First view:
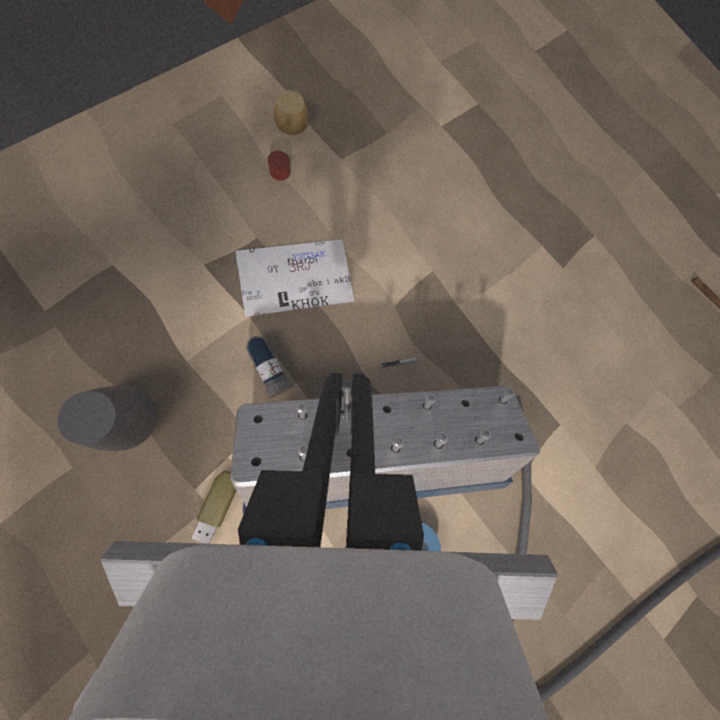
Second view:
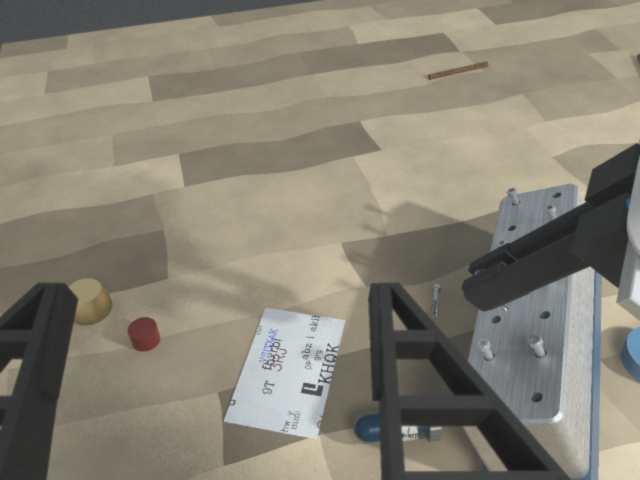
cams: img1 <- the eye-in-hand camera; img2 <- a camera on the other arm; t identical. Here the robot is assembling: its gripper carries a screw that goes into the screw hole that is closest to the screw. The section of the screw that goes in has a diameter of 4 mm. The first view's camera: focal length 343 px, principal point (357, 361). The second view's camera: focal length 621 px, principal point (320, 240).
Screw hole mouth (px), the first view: (345, 412)
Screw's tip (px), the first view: (347, 418)
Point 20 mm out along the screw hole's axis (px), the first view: (347, 394)
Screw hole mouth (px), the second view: (496, 319)
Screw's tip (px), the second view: (507, 308)
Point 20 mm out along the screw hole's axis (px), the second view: (483, 293)
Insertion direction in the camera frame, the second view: [0.46, 0.74, 0.49]
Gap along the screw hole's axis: 0.008 m
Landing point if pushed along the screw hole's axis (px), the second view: (511, 319)
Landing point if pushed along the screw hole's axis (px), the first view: (346, 425)
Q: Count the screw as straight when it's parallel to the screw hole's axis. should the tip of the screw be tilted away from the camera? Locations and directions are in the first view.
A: yes
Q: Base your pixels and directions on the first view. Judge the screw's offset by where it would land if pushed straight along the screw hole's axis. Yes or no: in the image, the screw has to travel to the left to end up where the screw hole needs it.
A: Yes
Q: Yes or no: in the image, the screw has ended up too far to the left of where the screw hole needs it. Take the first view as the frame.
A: No
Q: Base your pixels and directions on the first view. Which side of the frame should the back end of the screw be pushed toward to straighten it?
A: Right
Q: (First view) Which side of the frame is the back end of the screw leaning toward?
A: Left
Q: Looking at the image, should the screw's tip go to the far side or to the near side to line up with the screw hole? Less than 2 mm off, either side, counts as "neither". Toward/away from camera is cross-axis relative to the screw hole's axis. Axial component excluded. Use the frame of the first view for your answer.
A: Far side
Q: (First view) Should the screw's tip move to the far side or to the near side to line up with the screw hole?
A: Far side
